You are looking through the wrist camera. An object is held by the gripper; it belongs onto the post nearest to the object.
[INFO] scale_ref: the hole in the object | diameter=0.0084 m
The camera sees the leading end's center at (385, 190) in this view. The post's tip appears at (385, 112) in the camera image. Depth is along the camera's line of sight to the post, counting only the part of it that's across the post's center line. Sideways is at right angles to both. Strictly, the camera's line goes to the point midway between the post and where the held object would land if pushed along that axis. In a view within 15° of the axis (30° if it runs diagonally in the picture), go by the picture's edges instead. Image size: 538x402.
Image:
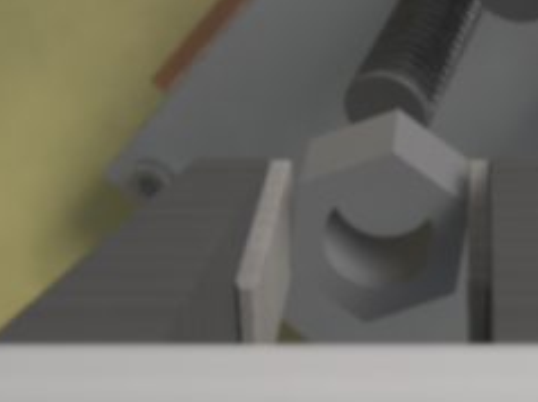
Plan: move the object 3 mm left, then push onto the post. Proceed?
Not yet. Swing the object's back end 9.5° left and 12.2° away from the camera, pivoting on its leading end. Then make that move, and guide it straight on.
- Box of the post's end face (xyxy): [342, 74, 428, 150]
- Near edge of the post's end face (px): (401, 80)
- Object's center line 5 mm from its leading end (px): (380, 225)
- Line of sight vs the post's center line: 39.2°
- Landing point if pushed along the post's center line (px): (413, 130)
